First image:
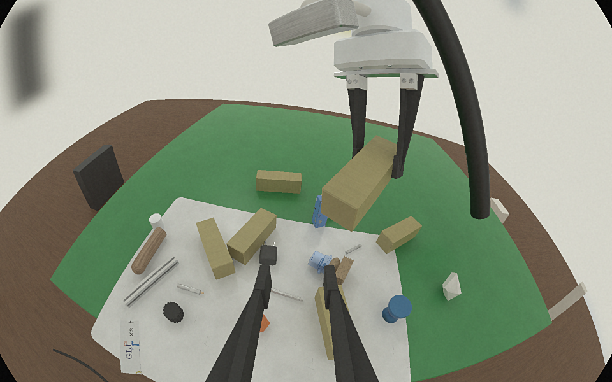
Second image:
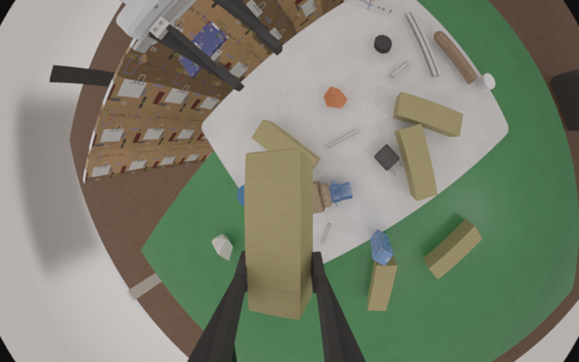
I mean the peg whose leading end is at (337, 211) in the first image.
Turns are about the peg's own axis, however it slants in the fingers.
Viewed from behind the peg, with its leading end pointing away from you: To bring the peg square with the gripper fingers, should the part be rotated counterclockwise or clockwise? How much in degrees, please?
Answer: clockwise, 18°
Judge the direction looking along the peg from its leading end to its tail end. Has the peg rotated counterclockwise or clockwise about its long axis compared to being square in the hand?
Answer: clockwise
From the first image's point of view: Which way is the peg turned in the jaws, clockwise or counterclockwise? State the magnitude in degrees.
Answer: clockwise, 18°
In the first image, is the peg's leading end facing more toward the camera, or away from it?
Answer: toward
